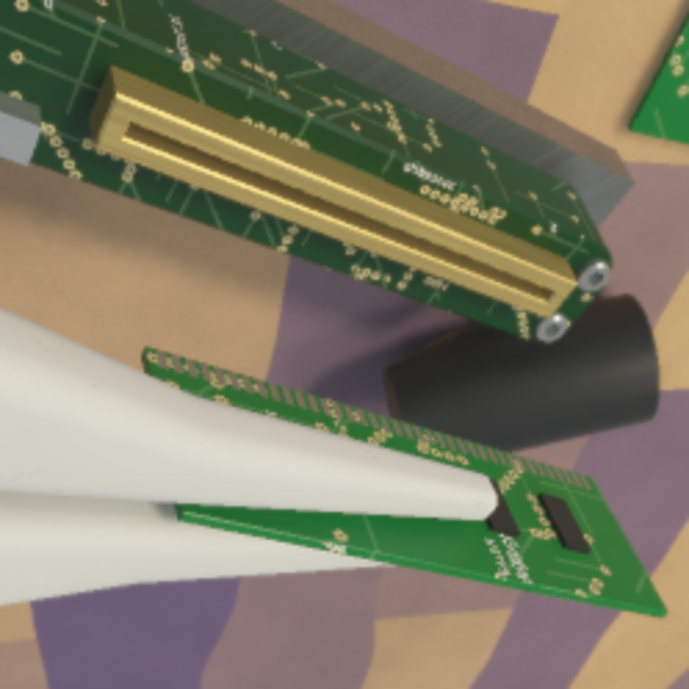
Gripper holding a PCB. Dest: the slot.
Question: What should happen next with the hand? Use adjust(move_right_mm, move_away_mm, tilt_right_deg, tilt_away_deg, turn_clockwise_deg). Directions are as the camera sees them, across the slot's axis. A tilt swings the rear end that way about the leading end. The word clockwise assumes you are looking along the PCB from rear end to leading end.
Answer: adjust(5.6, -6.1, -4, 5, 0)

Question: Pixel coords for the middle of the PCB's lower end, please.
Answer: [397, 424]

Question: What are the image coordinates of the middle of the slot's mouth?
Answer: [367, 225]

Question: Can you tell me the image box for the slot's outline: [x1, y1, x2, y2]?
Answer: [130, 126, 551, 301]

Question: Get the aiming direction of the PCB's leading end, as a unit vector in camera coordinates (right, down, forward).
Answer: [-0.29, -0.75, 0.59]

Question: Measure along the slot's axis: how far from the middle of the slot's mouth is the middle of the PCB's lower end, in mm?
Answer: 35.6 mm

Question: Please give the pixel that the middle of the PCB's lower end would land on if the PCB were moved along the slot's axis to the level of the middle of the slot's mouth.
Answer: [345, 266]
